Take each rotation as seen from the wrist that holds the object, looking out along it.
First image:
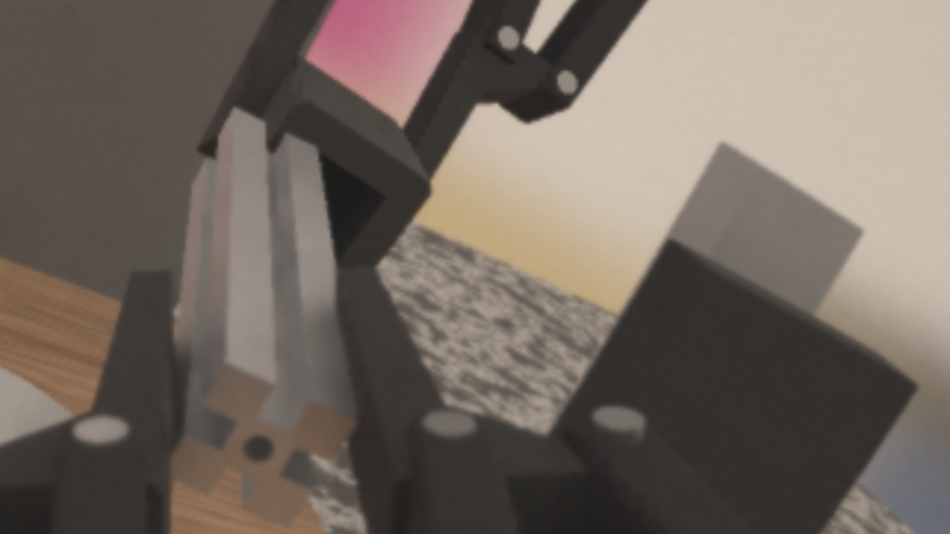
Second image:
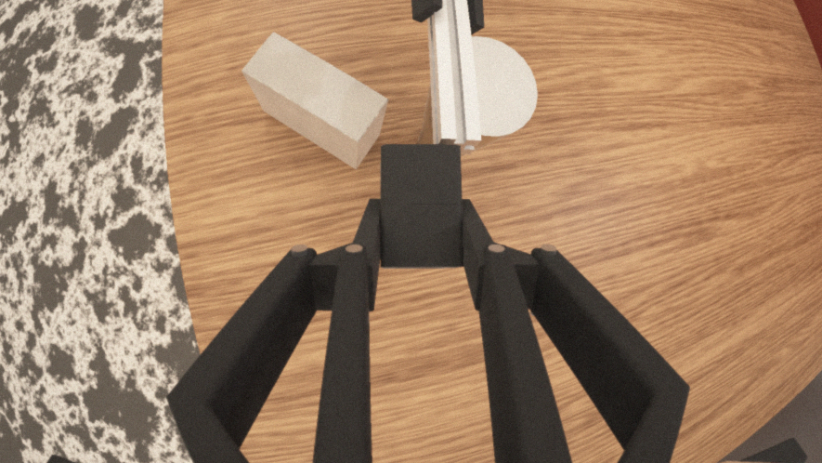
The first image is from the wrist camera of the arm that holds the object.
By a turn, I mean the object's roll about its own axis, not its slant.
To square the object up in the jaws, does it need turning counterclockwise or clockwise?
Counterclockwise

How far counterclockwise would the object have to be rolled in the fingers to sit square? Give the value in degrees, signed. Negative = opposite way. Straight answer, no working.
27
